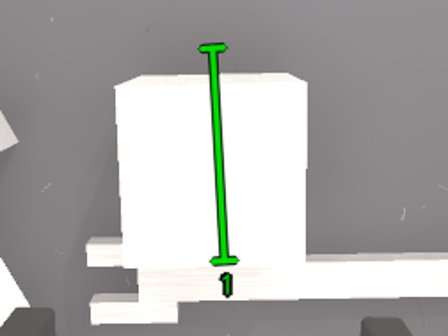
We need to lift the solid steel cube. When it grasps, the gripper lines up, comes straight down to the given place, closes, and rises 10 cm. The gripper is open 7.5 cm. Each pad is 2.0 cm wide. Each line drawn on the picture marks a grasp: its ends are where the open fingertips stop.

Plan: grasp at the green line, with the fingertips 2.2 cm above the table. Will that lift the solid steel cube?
Yes
